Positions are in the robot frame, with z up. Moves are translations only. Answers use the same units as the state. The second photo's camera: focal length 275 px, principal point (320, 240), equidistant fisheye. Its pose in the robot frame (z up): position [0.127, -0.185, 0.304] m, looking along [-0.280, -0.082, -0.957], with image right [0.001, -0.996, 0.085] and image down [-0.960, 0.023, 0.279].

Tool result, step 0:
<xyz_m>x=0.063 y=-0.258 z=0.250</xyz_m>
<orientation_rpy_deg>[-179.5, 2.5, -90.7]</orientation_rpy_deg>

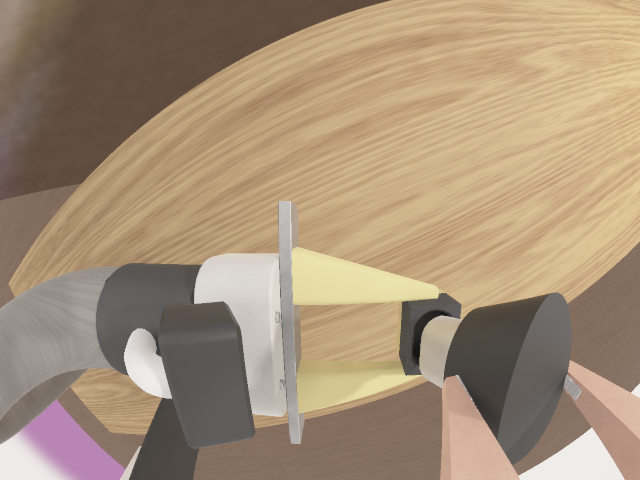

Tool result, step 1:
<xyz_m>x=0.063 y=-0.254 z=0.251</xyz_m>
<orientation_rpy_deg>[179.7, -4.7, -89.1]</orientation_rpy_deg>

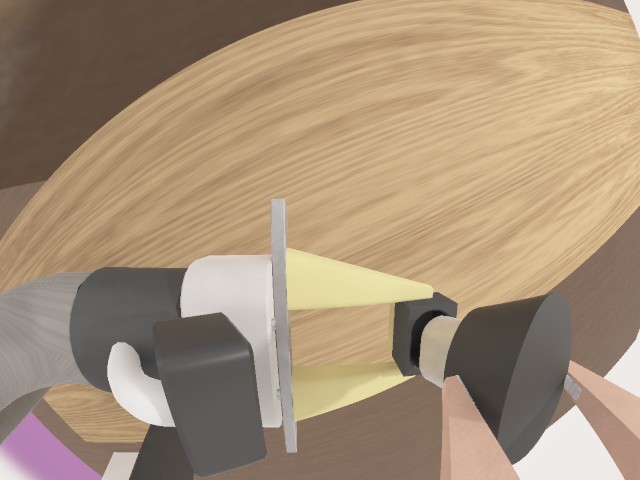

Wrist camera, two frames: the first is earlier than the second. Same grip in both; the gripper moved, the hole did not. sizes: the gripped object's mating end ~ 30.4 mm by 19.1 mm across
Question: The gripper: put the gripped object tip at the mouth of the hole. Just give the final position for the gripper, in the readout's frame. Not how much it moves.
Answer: x=0.059 y=-0.256 z=0.242
